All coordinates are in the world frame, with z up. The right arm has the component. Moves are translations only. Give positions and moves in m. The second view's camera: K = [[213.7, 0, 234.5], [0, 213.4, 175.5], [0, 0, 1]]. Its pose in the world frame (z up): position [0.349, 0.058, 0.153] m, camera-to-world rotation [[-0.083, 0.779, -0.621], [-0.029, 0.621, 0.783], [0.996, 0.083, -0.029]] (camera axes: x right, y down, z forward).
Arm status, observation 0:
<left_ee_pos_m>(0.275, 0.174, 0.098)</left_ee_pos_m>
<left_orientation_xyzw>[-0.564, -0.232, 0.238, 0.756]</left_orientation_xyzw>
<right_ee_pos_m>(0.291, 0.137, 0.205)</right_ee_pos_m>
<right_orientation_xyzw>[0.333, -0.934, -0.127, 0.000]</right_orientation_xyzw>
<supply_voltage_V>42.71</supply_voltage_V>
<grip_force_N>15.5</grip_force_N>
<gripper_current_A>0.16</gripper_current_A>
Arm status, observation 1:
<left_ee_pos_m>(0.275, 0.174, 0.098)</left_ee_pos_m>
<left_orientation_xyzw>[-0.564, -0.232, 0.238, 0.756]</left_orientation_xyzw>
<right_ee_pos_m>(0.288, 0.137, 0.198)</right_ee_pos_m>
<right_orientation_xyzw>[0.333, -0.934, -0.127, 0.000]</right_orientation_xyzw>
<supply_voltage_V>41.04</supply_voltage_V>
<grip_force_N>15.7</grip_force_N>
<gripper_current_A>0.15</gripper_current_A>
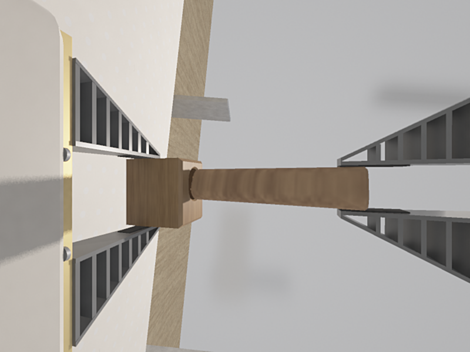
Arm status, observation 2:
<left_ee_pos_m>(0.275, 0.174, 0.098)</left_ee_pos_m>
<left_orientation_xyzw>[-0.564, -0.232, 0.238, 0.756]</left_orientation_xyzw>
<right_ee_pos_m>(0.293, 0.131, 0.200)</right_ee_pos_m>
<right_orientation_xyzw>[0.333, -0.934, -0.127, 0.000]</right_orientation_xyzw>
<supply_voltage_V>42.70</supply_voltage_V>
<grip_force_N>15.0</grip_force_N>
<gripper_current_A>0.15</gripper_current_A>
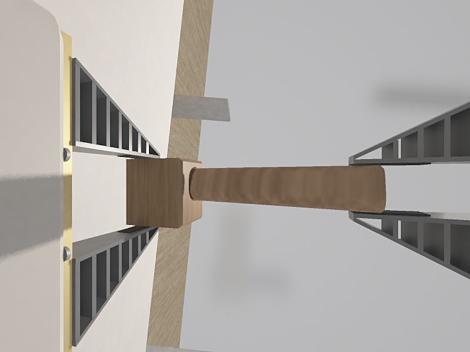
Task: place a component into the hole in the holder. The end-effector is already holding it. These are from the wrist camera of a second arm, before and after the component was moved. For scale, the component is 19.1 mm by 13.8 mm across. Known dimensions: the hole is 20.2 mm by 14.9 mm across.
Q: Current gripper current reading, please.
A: 0.15 A
